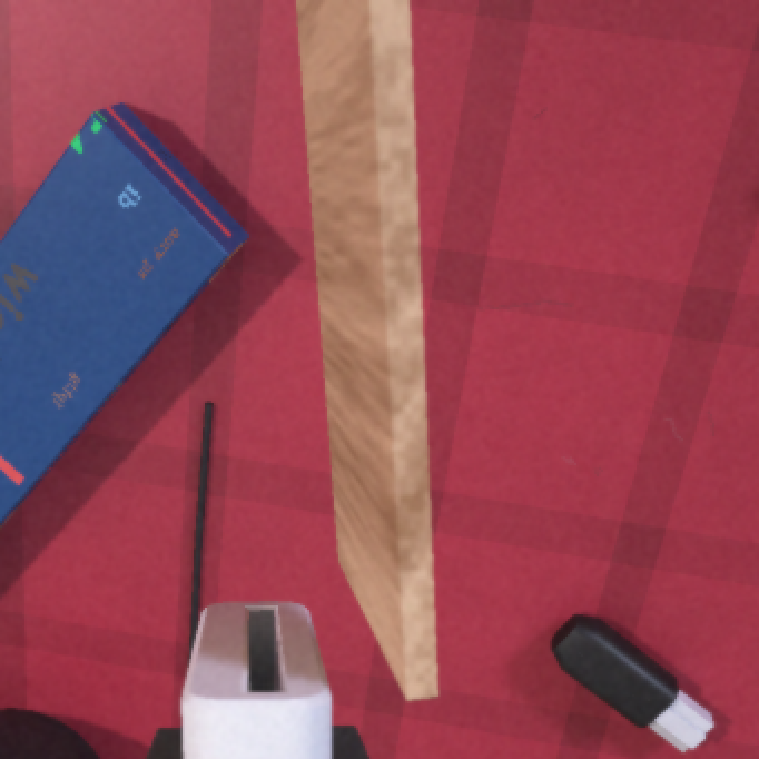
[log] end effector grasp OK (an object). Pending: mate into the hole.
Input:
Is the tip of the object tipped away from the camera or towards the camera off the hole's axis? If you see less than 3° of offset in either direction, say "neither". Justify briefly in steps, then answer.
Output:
If it were straight, the object would be seen about 80° from end-on
It's seen about 72° from end-on
Its rear end leans 80 - 72 = 8° towards the camera, so its tip points away from the camera
So: Away
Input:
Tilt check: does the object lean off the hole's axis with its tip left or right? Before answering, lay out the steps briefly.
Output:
Tip at (380, 619)
50 mm back along its center line: (348, 111)
If it were straight, that would be at (390, 119)
The difference has a component of 44.6 px left
At about 10.35 px/mm, that's 44.6 / 10.35 = 4.3 mm
Its rear end leans asin(4.3 / 50) = 5° that way, so its tip points right
So: Right
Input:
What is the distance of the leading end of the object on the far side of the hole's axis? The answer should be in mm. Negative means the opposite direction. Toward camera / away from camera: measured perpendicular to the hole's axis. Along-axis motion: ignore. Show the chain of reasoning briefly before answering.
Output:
Tip at (380, 619), hole at (262, 641)
Gap along the axis ≈ 3.5 mm
Pushed straight in, it lands at (379, 650)
Its miss has a component of 8.6 px towards the camera
Scale that way ≈ 1.7 px/mm
Offset = 8.6 / 1.7 = 5.1 mm
So: -5.1
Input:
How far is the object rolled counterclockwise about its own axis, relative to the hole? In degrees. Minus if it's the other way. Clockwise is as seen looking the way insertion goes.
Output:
+3
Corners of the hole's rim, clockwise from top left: (248, 606), (273, 606), (281, 690), (247, 690)
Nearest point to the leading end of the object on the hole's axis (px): (262, 611)
